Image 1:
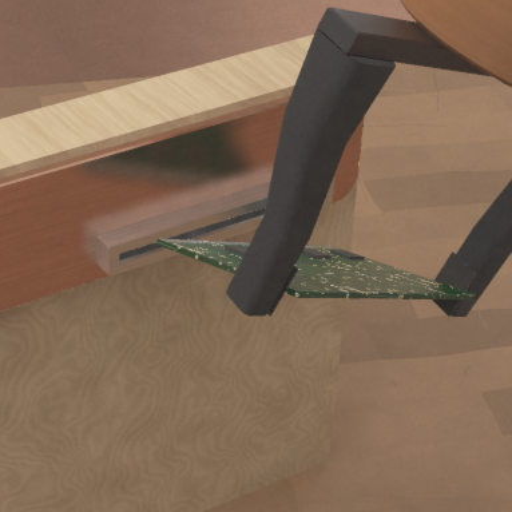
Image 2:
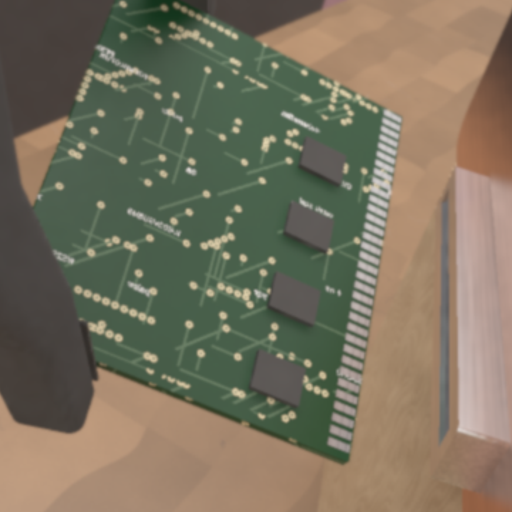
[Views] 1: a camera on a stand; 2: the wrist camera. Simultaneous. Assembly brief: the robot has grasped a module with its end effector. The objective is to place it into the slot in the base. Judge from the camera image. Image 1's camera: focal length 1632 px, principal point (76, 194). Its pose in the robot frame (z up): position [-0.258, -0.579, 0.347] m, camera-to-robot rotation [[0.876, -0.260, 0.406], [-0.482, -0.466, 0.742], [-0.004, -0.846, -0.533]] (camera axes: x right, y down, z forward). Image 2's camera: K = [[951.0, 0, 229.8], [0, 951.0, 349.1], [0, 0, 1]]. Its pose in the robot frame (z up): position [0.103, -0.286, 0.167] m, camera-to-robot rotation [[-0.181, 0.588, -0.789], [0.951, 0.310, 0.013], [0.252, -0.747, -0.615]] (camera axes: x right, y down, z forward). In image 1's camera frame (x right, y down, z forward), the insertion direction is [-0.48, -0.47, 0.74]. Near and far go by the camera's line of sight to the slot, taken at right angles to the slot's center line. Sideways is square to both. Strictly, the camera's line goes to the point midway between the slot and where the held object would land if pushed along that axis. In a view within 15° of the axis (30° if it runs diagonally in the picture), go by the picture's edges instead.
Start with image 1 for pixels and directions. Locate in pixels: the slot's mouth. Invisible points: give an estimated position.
(224, 225)

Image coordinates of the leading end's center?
(247, 245)

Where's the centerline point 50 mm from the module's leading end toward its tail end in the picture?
(378, 291)

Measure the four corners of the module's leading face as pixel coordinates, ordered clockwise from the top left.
(160, 238), (328, 245), (327, 250), (159, 244)

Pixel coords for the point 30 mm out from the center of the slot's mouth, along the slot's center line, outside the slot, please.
(284, 277)

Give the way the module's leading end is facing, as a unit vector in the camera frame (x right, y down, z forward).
[-0.60, -0.22, 0.77]

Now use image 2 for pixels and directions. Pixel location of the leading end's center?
(376, 272)

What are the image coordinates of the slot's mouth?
(444, 294)

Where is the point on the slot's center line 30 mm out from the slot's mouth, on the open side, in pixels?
(270, 237)

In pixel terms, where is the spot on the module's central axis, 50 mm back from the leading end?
(93, 140)

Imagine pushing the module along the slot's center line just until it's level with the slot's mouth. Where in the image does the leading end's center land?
(444, 295)

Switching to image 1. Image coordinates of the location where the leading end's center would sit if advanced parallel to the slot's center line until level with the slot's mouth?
(225, 225)

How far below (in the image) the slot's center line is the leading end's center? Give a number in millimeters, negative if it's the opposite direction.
0

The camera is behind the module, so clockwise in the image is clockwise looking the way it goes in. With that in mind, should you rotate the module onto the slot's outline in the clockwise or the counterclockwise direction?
Rotate it in the counterclockwise direction.

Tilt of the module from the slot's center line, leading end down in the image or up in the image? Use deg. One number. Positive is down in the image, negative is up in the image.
15
